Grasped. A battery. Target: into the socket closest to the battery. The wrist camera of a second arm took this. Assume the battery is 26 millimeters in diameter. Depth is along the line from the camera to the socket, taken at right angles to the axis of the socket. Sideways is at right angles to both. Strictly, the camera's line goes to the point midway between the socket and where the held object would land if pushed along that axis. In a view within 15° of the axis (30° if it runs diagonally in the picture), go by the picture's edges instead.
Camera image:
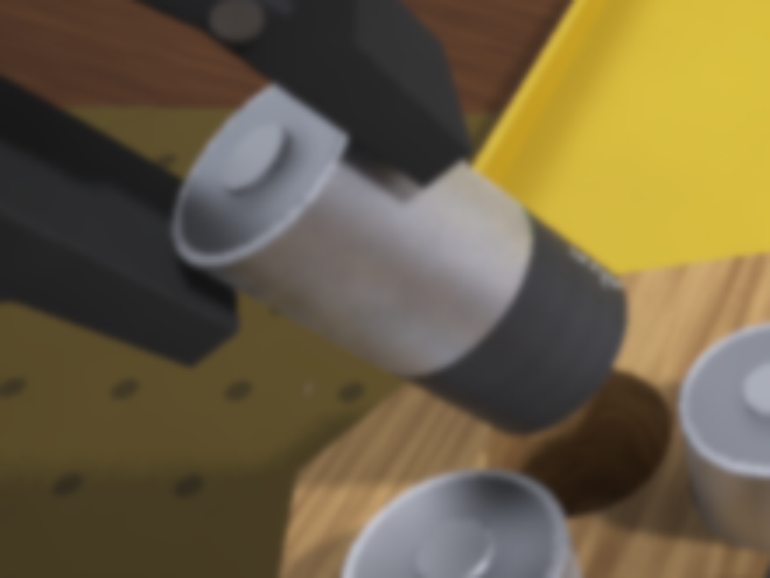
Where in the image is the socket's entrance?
(579, 439)
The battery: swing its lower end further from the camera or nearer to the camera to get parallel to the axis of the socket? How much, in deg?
0.6° nearer
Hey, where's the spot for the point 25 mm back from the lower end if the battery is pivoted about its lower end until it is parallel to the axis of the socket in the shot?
(517, 218)
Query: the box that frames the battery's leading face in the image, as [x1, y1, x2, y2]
[476, 263, 630, 436]
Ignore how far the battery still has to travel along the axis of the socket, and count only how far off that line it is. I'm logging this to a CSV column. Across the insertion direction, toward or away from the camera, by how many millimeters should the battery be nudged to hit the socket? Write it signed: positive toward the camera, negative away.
3
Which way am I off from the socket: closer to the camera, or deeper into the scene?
Deeper into the scene.
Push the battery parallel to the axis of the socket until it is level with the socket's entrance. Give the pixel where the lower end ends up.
(573, 423)
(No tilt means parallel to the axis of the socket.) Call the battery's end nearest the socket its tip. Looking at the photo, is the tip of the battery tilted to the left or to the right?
To the right.
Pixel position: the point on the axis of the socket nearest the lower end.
(558, 362)
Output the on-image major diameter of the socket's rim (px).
194
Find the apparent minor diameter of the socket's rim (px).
143
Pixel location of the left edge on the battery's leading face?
(478, 401)
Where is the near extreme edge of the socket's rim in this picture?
(599, 511)
